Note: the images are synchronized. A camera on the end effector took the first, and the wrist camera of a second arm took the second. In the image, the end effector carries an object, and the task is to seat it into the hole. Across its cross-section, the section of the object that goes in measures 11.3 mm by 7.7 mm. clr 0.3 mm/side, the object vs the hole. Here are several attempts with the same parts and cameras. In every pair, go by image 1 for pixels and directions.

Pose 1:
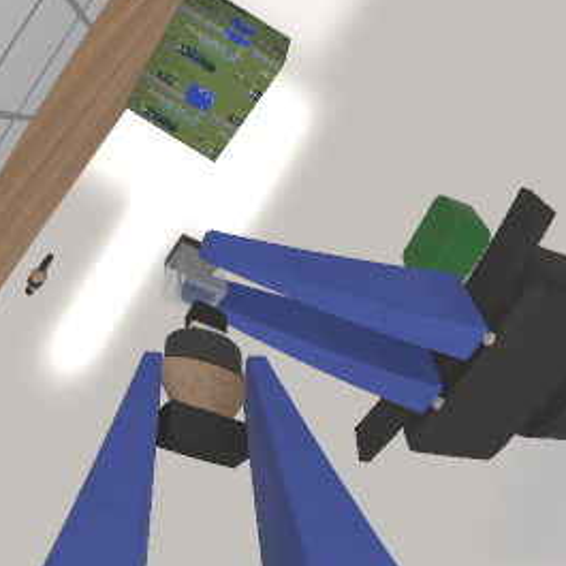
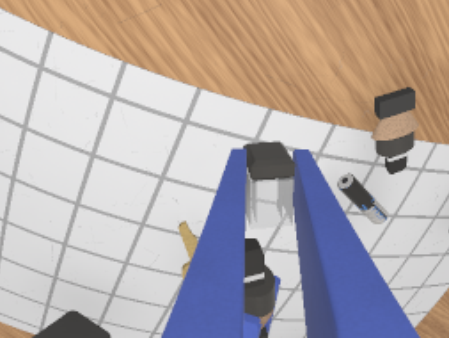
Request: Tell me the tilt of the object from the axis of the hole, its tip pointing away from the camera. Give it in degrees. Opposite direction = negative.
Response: -2.0
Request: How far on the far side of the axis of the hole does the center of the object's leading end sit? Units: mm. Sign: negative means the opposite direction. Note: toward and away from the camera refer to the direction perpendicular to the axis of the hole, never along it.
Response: -4.4
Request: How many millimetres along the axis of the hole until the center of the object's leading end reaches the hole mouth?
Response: 12.0 mm

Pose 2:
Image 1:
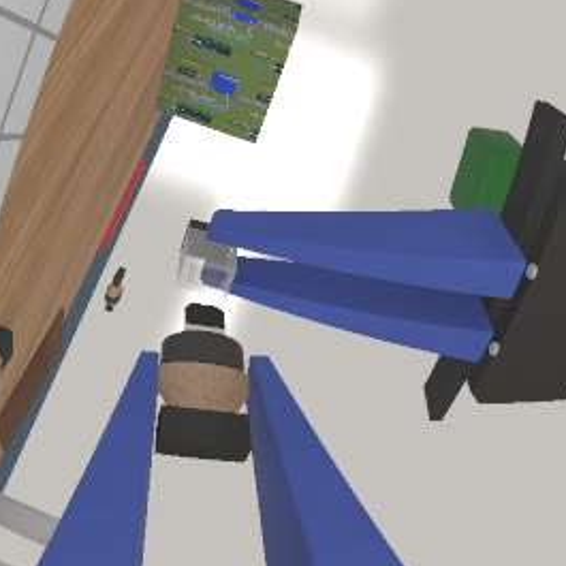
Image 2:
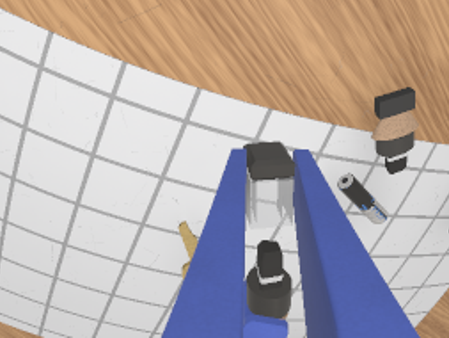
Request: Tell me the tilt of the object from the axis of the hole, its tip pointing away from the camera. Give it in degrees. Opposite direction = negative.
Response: -0.2
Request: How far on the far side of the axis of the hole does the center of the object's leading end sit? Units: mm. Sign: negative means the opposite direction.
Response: +1.5
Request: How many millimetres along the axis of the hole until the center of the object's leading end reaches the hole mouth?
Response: 14.1 mm

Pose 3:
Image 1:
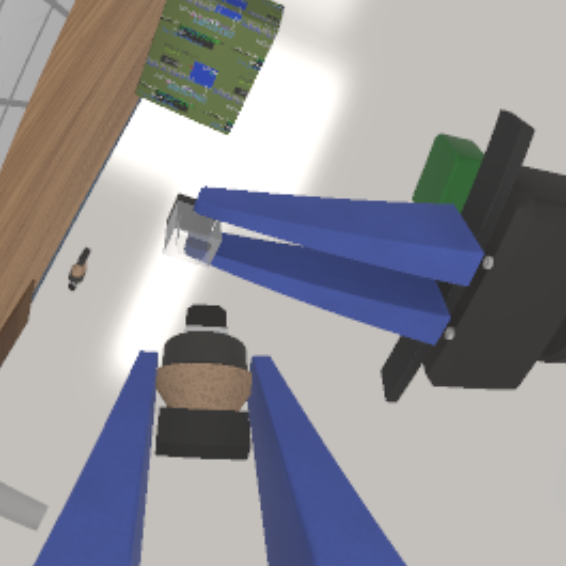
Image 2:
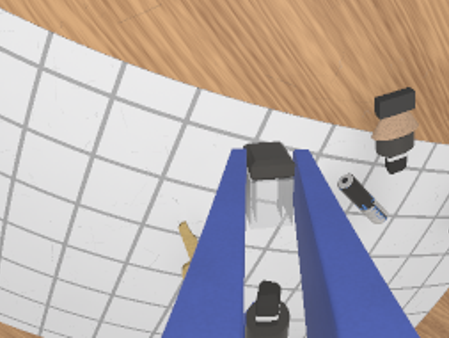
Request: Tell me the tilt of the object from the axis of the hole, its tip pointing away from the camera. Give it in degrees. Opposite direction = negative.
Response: +0.6
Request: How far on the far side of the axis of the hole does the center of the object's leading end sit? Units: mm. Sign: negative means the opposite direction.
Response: +2.3
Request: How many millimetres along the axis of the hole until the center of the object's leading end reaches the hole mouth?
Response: 29.9 mm

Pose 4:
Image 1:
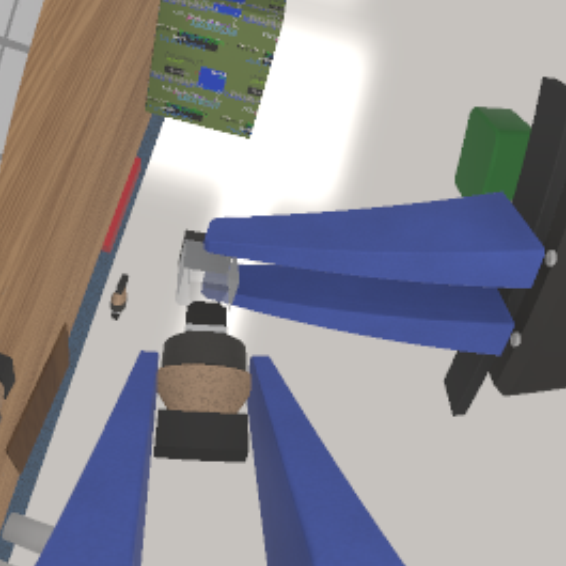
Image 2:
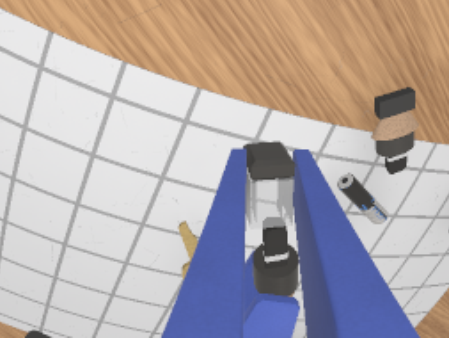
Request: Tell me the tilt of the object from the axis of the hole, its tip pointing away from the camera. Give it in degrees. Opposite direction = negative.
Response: -2.3
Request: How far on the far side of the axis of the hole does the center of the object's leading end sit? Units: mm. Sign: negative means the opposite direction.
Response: +2.7
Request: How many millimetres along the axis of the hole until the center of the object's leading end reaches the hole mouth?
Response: 3.8 mm
